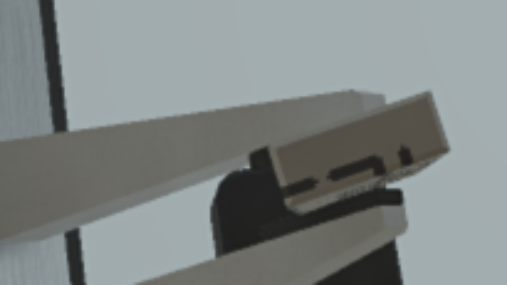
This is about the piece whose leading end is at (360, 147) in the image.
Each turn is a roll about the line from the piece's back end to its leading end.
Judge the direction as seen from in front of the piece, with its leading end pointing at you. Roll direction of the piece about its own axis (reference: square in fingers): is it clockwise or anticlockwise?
anticlockwise

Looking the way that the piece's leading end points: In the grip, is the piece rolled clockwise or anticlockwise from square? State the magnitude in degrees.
clockwise, 8.2°

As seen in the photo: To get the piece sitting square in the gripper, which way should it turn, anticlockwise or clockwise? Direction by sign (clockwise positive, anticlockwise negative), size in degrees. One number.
8.2

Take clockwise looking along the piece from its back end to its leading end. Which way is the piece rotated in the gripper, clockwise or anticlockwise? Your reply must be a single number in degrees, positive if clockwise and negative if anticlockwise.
8.2
